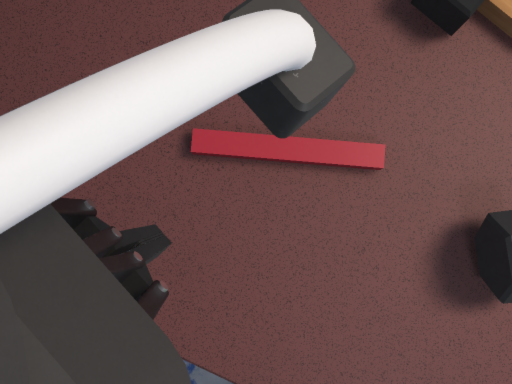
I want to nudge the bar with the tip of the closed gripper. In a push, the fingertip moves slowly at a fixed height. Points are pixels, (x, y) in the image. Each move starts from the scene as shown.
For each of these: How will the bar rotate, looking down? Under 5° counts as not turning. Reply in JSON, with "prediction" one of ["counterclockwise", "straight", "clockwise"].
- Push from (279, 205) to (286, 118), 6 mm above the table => {"prediction": "clockwise"}
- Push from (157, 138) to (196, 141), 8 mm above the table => {"prediction": "straight"}
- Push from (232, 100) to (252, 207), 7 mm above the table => {"prediction": "counterclockwise"}
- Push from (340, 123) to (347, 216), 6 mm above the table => {"prediction": "clockwise"}
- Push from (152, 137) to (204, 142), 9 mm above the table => {"prediction": "straight"}
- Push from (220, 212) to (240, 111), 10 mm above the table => {"prediction": "clockwise"}
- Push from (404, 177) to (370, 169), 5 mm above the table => {"prediction": "straight"}
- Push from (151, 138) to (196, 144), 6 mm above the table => {"prediction": "straight"}
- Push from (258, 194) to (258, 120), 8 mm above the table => {"prediction": "clockwise"}
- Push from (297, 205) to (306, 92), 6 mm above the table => {"prediction": "counterclockwise"}
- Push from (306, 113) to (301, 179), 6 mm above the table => {"prediction": "clockwise"}
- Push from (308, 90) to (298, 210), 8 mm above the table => {"prediction": "clockwise"}
